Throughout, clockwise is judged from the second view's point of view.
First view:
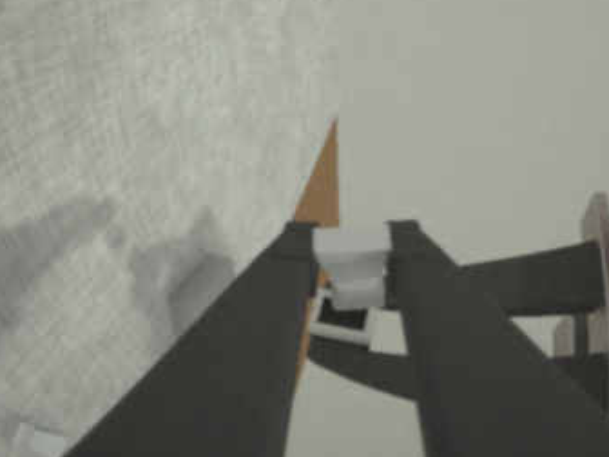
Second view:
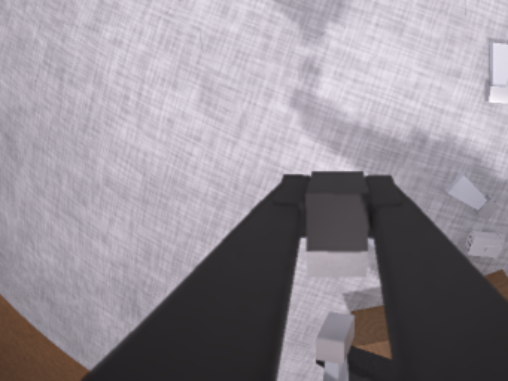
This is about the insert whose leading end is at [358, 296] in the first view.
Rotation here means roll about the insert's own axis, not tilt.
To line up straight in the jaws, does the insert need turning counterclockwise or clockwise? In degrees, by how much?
2 degrees counterclockwise

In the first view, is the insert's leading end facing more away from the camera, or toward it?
Away
